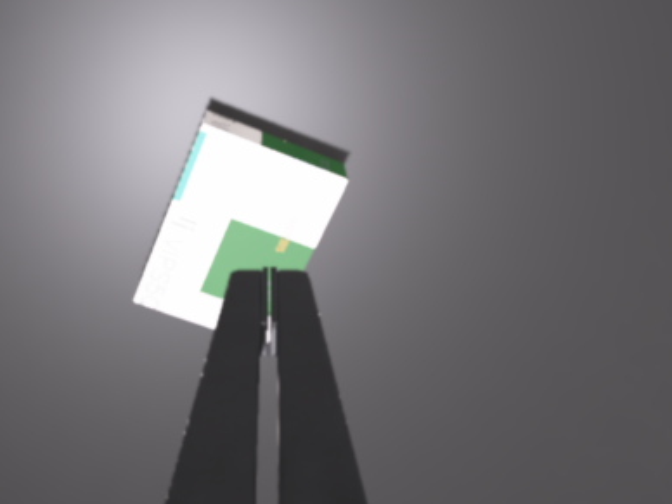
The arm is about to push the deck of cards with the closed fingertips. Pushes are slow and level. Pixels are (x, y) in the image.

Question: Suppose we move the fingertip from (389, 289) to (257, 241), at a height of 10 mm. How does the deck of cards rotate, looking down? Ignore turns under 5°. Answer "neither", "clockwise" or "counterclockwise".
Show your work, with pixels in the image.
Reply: In the image, it goes mostly left.
The center of mass is at (237, 233).
The push's line passes through the center of mass.
Pushing left, through the center of mass, slides it with almost no turn.
Answer: neither
